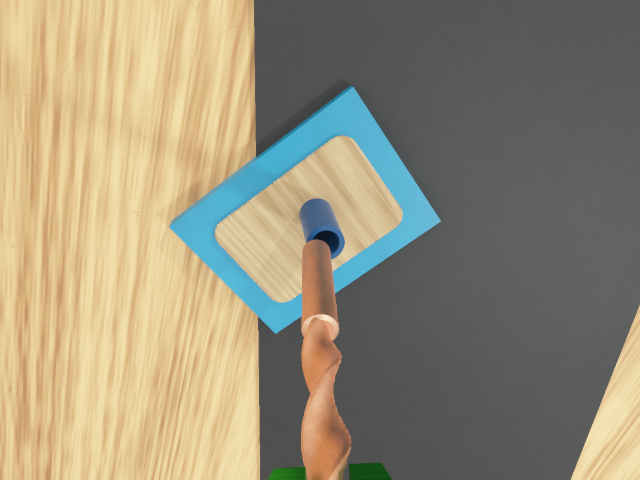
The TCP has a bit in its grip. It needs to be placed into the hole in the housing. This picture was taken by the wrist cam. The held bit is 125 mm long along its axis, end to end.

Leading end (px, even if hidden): (316, 250)
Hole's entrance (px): (325, 243)
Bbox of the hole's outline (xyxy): [311, 231, 339, 255]
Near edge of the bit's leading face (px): (313, 241)
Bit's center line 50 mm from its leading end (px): (319, 320)
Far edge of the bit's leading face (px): (319, 260)
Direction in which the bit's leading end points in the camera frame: [-0.03, -0.43, 0.90]
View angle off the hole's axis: 27°
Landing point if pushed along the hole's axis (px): (314, 244)

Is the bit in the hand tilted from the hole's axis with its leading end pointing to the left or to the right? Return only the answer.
Right

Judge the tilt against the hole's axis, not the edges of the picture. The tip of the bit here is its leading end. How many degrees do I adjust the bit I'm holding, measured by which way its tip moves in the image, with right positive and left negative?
-5°
